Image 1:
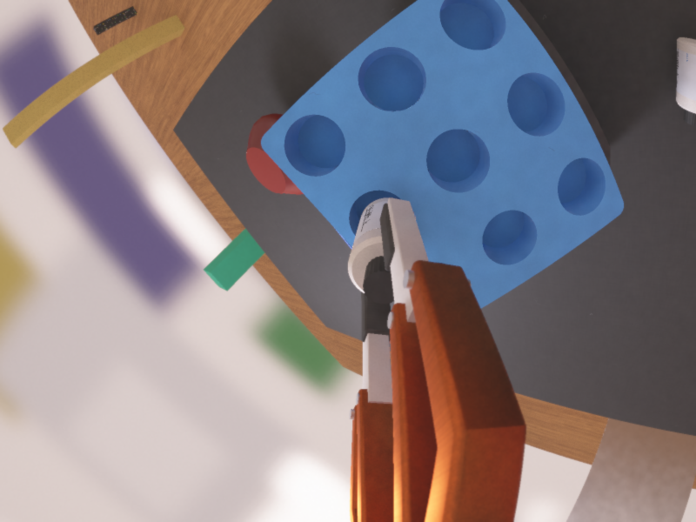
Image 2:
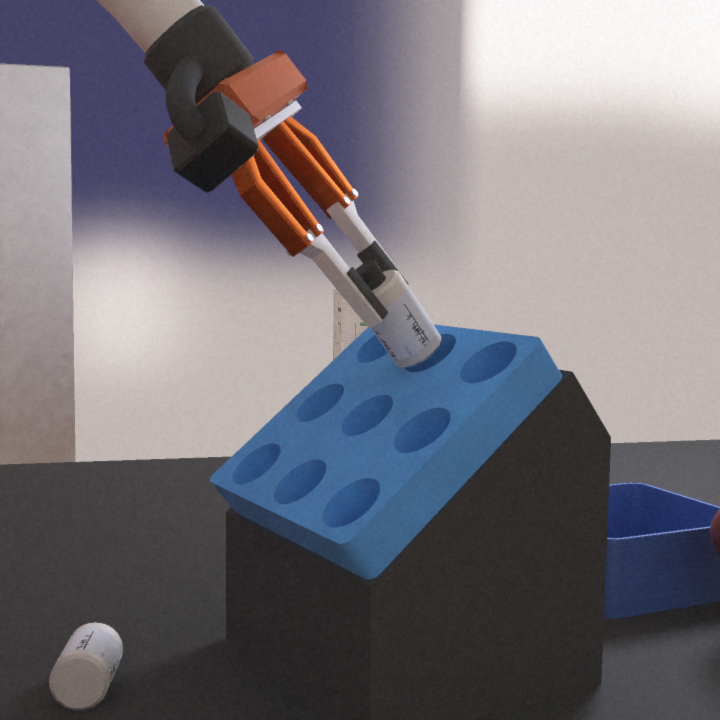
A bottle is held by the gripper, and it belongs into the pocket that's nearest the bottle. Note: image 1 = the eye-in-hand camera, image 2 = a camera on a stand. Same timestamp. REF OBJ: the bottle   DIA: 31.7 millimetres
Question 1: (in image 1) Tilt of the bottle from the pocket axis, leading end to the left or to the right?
left
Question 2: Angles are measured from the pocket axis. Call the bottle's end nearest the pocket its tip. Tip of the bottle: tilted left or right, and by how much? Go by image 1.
Left by 2°
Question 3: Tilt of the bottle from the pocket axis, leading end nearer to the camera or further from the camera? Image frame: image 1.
nearer
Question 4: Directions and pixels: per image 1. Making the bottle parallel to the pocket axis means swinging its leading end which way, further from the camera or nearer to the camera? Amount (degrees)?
3° further
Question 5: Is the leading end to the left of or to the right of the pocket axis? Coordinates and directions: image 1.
right
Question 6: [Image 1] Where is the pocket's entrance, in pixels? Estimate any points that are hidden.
(379, 220)
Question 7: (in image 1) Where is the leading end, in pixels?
(388, 223)
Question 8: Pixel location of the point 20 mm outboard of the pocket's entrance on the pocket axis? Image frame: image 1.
(376, 233)
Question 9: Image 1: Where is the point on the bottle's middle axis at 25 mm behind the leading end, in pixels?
(386, 243)
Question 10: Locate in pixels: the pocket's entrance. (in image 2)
(430, 352)
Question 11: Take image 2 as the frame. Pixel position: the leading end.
(419, 352)
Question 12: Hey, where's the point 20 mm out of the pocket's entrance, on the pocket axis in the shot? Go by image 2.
(413, 327)
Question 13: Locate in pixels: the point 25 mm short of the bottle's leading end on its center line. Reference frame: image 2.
(398, 320)
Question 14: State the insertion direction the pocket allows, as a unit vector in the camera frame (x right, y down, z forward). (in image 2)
[0.52, 0.75, 0.41]
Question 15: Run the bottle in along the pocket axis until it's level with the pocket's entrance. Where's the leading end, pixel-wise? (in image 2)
(422, 356)
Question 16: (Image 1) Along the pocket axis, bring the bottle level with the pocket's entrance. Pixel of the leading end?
(388, 221)
